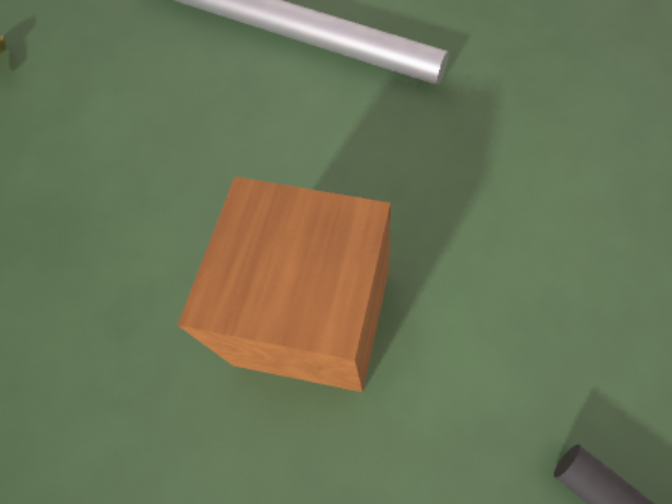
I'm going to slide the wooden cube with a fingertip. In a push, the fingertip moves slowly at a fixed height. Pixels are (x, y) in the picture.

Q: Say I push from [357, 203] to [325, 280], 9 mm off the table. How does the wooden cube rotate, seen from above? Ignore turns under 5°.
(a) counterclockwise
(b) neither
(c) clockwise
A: b
